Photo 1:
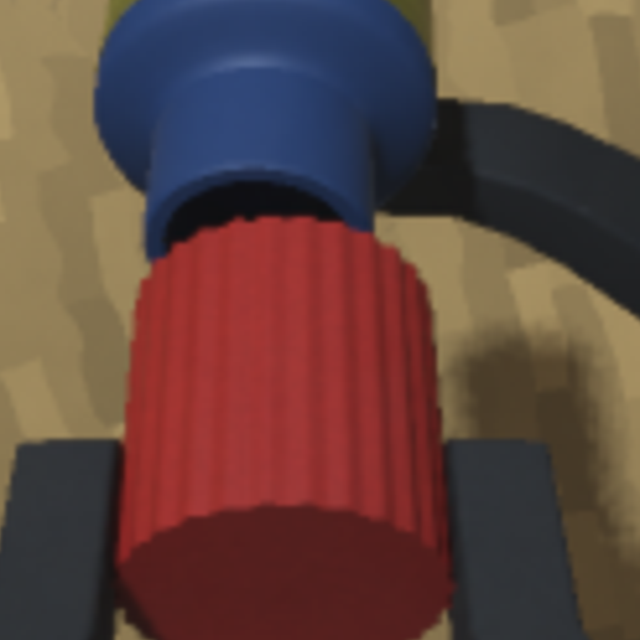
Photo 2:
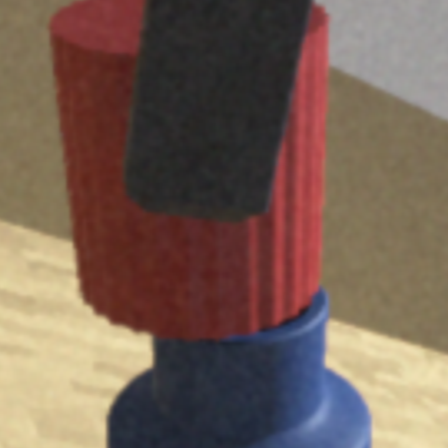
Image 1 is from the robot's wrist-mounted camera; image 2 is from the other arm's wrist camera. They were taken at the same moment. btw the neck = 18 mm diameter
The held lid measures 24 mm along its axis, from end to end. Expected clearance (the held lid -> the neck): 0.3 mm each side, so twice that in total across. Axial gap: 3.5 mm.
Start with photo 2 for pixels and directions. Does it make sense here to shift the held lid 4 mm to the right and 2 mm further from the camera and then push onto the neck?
Yes. It's already straight, so go ahead.
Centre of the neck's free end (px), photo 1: [257, 247]
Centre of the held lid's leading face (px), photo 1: [283, 315]
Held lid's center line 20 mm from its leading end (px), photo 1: [283, 538]
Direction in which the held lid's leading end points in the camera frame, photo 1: [-0.01, -0.74, 0.67]
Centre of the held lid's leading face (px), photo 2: [199, 277]
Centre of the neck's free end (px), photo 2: [238, 297]
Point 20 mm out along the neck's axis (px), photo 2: [238, 98]
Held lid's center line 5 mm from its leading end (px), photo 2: [197, 229]
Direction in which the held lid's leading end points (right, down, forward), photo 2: [0.01, 0.83, 0.56]
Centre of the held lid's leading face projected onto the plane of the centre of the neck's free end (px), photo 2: [200, 309]
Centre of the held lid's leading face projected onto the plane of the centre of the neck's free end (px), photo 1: [285, 281]

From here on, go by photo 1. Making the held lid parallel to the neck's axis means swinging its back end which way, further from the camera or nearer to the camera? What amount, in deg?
Nearer, 0.8°
